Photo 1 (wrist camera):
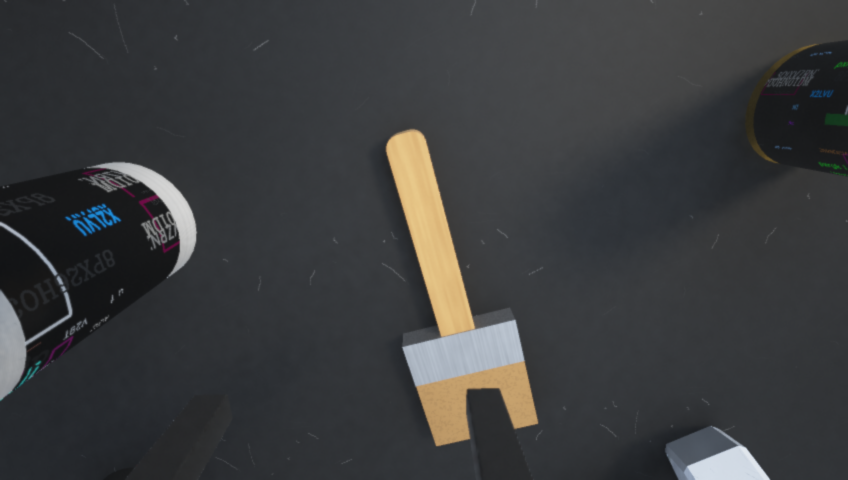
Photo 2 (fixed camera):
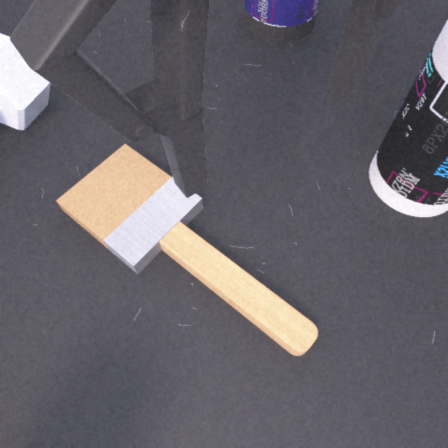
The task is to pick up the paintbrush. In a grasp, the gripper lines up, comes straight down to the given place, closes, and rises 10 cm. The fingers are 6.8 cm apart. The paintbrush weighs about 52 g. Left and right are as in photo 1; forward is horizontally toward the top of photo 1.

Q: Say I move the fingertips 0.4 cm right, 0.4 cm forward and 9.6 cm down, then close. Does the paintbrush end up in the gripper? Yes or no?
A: No

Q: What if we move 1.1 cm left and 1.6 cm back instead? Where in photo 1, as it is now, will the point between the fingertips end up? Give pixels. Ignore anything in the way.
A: [316, 448]

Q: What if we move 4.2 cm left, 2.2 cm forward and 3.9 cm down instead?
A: [244, 278]

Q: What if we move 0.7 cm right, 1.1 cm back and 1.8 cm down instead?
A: [378, 391]

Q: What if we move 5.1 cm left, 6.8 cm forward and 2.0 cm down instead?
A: [157, 156]

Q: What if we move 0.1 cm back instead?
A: [348, 406]

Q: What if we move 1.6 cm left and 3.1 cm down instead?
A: [318, 343]
